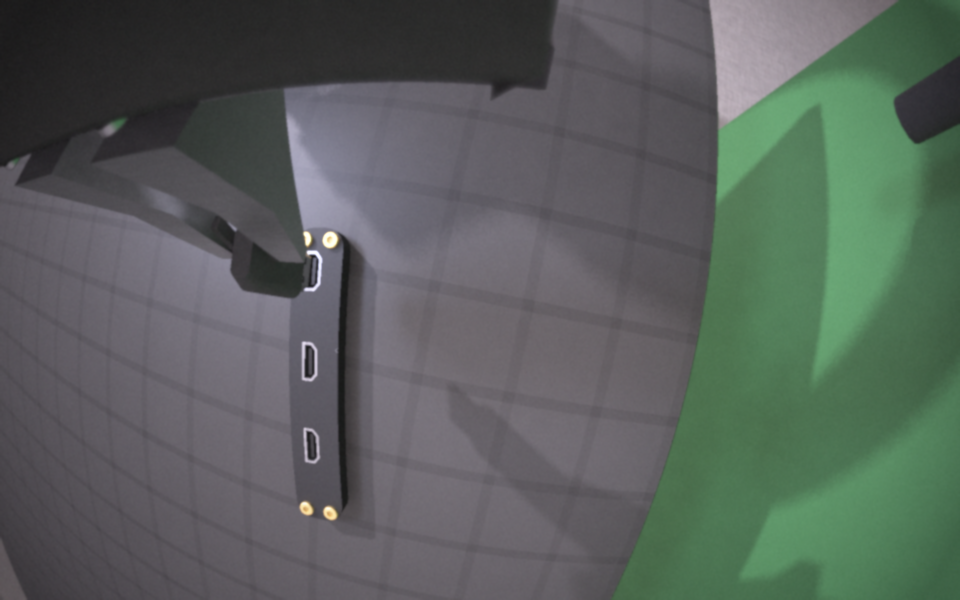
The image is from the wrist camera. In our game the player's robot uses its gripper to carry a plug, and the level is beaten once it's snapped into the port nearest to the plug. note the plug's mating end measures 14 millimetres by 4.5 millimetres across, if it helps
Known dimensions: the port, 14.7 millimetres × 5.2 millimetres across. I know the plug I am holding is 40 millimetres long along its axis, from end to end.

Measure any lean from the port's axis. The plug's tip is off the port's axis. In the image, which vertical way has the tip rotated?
Down
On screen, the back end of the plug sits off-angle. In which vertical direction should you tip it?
Down
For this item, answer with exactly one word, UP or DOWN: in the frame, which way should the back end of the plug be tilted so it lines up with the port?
DOWN
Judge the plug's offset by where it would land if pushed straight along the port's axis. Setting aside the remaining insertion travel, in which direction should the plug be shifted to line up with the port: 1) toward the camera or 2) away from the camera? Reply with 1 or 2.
2
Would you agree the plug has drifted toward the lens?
Yes
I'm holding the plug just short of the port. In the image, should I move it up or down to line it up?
up
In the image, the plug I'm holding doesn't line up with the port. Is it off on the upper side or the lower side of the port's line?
lower
